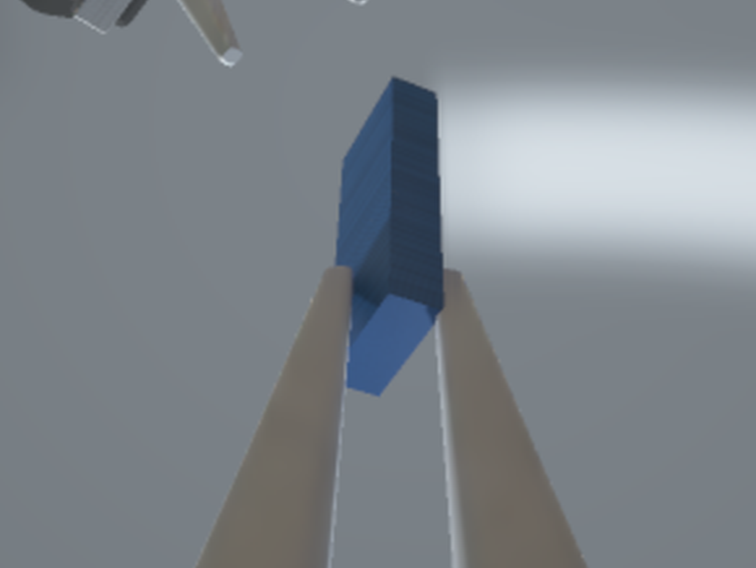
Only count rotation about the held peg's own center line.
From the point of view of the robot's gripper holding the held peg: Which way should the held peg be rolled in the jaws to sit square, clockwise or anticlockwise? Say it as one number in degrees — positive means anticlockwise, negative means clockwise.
+23.9
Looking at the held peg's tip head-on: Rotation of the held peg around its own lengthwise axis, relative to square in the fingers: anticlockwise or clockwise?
anticlockwise
